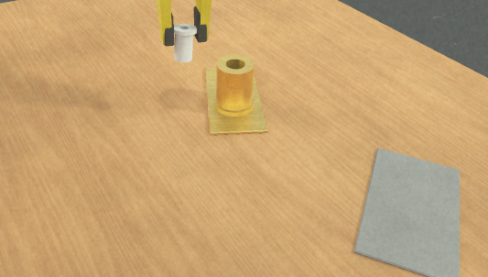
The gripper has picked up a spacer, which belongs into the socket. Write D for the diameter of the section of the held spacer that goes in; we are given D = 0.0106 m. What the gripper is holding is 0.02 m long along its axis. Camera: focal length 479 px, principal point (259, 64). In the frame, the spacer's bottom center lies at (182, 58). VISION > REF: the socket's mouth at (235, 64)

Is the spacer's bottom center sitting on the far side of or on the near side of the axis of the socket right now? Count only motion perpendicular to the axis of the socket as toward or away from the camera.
Near side
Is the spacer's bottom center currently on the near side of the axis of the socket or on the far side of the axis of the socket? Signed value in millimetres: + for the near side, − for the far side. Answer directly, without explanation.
11
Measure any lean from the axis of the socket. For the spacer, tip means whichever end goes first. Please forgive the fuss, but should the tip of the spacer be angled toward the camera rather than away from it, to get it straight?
No
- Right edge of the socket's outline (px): (245, 64)
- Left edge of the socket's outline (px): (225, 63)
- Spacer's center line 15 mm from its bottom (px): (184, 35)
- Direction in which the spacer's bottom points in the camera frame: [-0.11, 0.91, 0.40]
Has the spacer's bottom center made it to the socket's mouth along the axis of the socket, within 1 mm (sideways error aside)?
No
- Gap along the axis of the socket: 10 mm
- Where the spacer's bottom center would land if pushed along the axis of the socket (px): (183, 73)
